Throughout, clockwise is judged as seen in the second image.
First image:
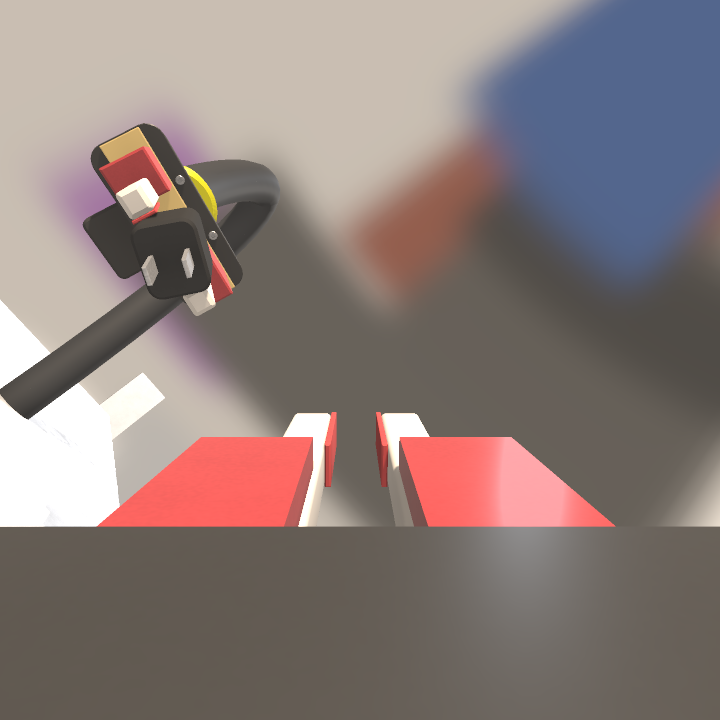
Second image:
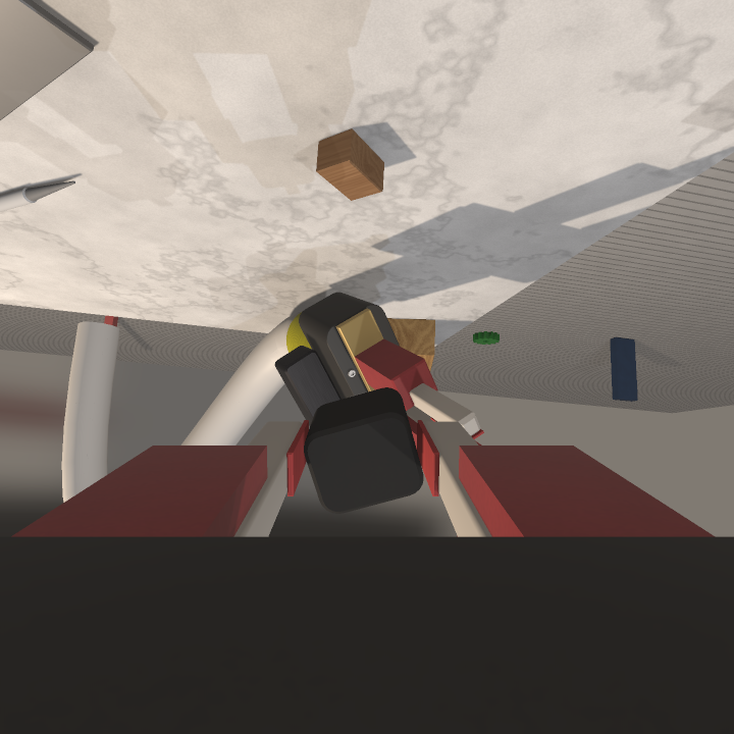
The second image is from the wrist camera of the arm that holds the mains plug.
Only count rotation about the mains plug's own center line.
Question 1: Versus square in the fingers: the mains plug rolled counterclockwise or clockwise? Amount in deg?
16° counterclockwise
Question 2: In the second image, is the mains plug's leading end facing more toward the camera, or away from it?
Away
